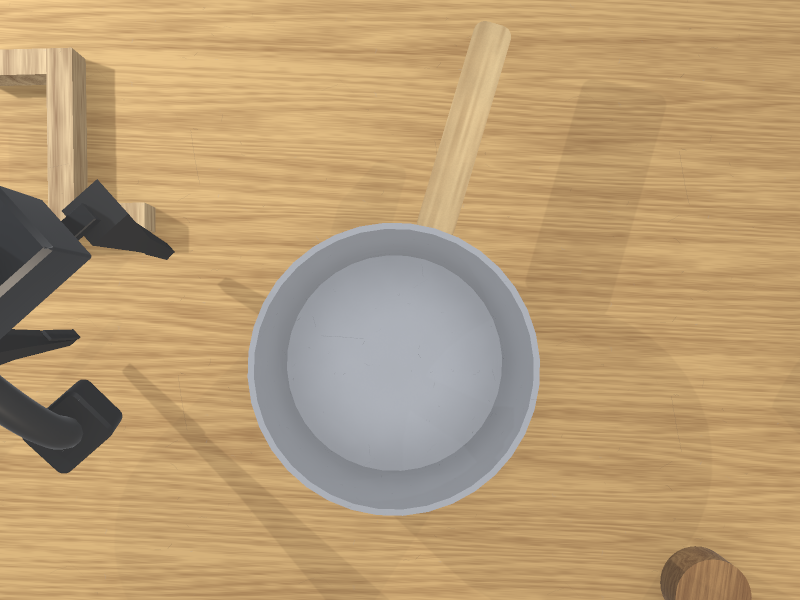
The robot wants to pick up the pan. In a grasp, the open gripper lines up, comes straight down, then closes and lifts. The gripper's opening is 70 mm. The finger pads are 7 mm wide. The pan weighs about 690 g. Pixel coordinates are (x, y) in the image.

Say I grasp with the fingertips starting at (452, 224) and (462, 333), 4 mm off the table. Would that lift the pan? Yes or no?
No
